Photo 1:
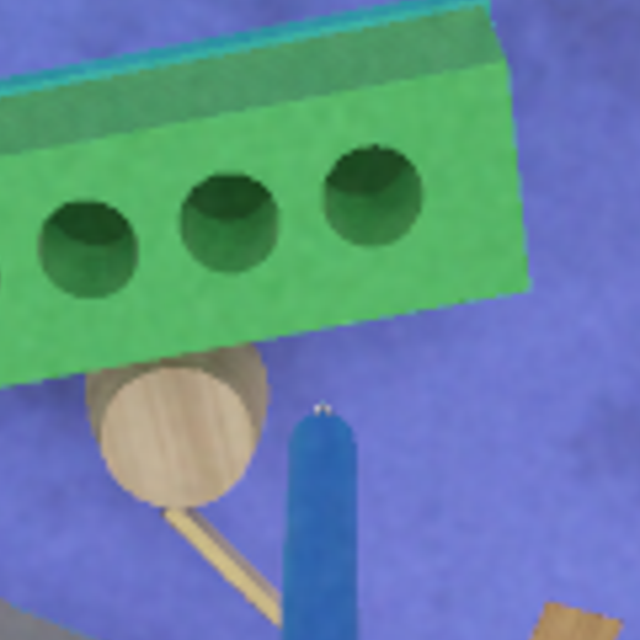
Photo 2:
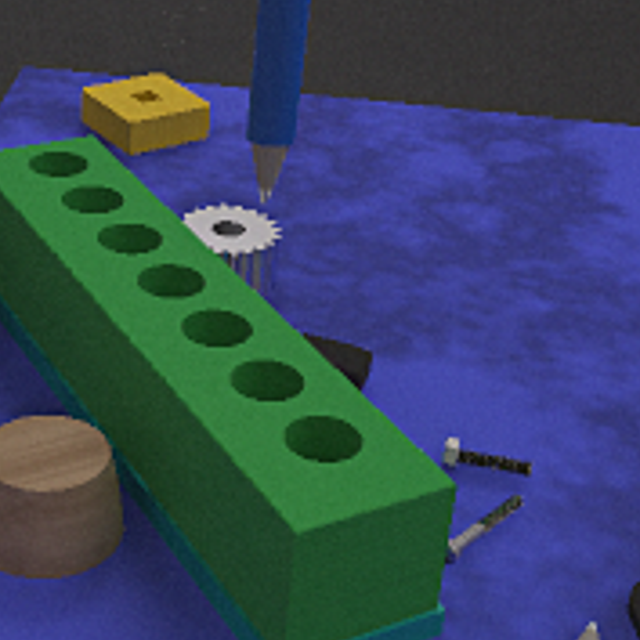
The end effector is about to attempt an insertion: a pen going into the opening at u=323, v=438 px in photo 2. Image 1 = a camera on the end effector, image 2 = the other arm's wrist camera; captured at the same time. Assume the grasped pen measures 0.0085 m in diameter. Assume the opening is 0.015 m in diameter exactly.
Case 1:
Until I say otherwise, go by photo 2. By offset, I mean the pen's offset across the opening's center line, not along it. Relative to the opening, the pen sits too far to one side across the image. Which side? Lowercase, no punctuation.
left

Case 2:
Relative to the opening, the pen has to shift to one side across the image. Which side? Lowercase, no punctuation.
right

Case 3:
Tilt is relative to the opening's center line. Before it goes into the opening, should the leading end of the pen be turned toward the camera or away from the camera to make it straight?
away

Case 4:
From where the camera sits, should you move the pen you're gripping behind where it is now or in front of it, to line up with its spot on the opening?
In front
